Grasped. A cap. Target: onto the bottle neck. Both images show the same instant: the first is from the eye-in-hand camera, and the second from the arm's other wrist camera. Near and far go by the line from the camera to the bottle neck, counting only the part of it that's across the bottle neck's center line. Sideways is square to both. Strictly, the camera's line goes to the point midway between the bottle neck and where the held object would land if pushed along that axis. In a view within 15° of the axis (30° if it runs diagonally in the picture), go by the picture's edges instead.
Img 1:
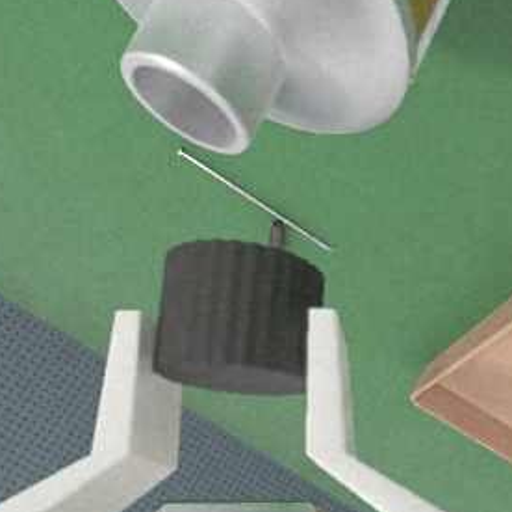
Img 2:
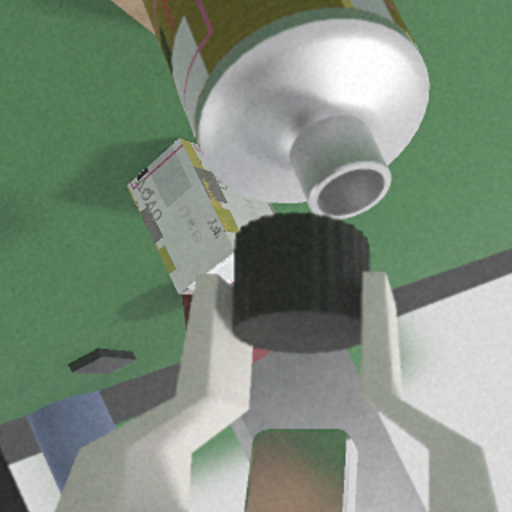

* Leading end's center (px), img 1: [247, 272]
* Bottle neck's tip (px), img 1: [185, 109]
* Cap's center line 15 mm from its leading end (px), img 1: [238, 356]
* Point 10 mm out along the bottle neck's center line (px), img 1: [156, 164]
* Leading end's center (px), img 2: [303, 246]
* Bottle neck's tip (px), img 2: [351, 193]
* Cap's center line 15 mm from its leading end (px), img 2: [304, 315]
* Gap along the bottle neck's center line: 16 mm
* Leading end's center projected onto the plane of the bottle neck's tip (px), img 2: [277, 181]
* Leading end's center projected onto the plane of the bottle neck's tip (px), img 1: [286, 191]
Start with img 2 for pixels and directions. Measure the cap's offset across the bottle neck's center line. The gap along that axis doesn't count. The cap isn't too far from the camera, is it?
No, it isn't.
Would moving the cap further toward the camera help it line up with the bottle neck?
No
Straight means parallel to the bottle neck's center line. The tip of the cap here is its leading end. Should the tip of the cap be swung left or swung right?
It should be swung left.
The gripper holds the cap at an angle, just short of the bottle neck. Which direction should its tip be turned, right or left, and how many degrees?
Left, 19.8 degrees
